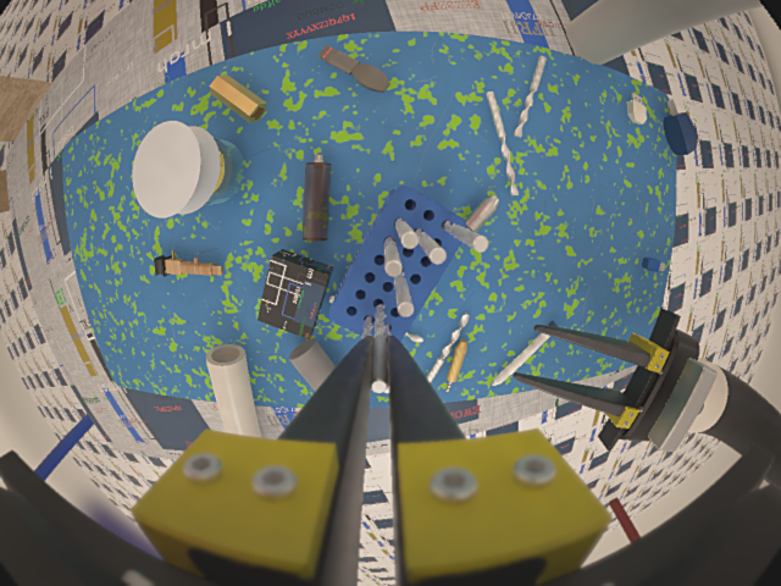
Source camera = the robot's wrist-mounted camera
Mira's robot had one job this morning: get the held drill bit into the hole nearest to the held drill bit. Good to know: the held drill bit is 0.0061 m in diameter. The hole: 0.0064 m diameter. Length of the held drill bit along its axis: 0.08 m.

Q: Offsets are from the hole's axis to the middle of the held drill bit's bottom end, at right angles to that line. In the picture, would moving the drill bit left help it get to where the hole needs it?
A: Yes
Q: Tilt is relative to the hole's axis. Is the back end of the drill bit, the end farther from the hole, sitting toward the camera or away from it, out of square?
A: Toward the camera
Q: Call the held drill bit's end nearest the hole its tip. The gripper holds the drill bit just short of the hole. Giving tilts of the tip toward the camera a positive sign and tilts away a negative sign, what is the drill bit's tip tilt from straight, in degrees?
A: -2°
